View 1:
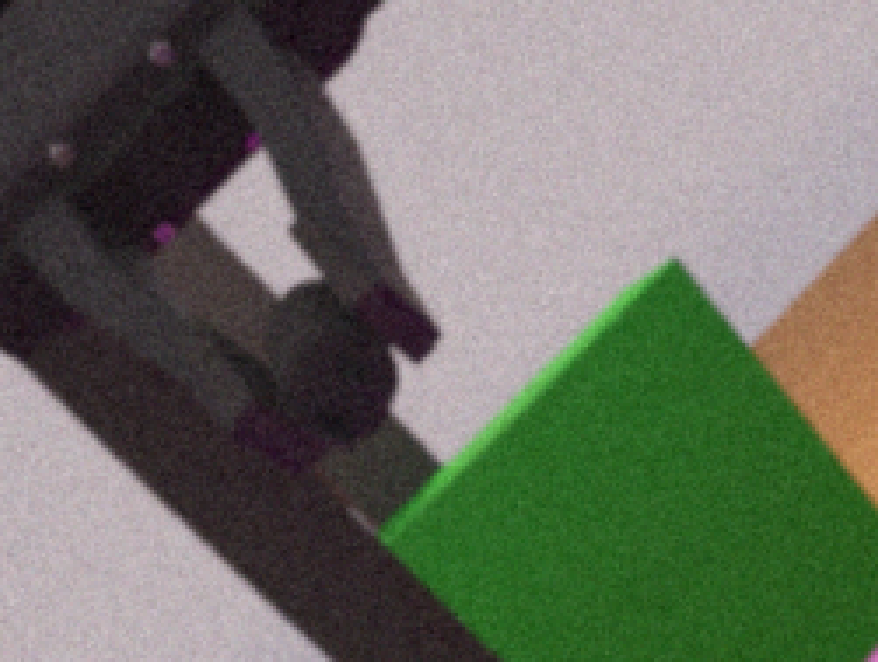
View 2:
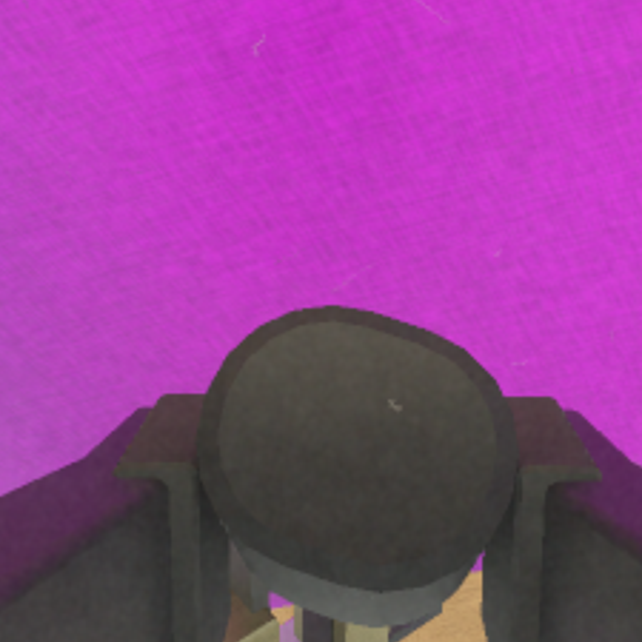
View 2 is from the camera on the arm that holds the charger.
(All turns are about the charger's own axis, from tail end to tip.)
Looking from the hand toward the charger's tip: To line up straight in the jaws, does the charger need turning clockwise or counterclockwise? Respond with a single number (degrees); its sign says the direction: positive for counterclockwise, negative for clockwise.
+19
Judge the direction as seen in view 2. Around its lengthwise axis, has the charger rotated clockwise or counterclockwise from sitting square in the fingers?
Clockwise
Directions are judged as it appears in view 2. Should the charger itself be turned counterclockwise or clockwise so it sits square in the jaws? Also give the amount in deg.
19° counterclockwise
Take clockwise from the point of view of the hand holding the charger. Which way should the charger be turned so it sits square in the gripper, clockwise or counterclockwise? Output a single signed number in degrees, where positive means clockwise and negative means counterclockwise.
-19
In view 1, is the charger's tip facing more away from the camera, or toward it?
Toward
